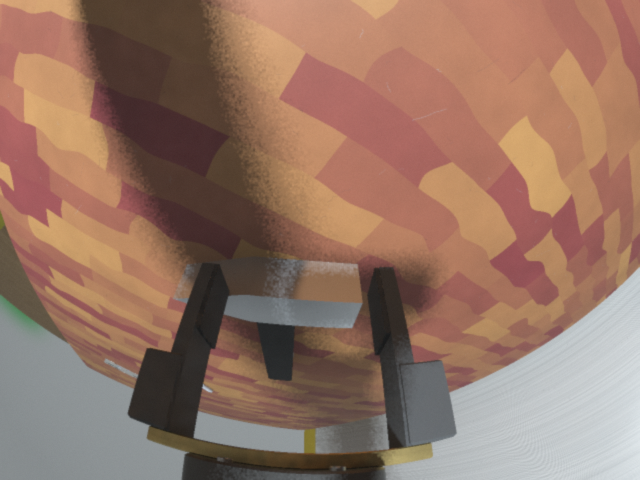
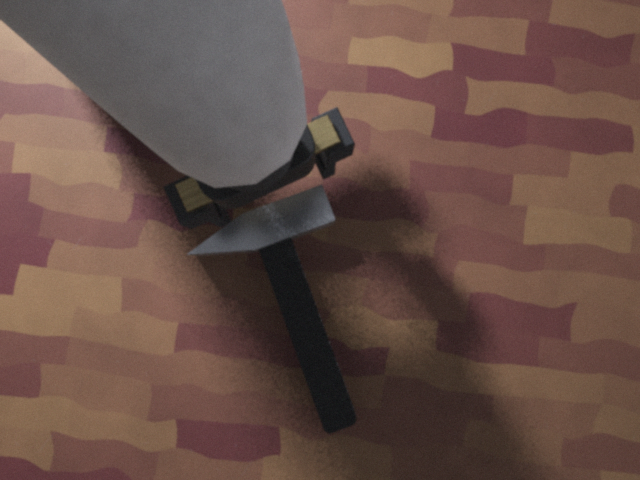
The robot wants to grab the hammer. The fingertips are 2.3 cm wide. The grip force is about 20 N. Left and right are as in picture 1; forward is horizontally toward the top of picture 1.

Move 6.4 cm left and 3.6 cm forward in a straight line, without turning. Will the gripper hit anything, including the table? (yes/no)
no
